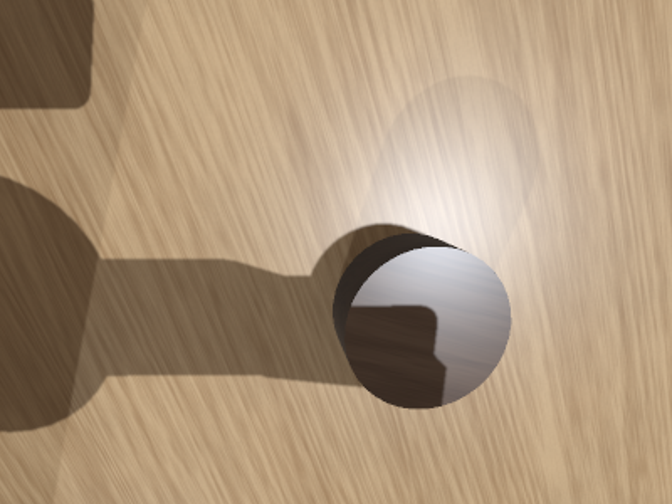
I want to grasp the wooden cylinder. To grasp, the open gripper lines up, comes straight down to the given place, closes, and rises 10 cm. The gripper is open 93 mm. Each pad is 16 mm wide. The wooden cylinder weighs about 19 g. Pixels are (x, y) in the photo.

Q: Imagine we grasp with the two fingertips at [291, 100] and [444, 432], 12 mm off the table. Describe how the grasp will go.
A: It's held firmly, and lifts cleanly.
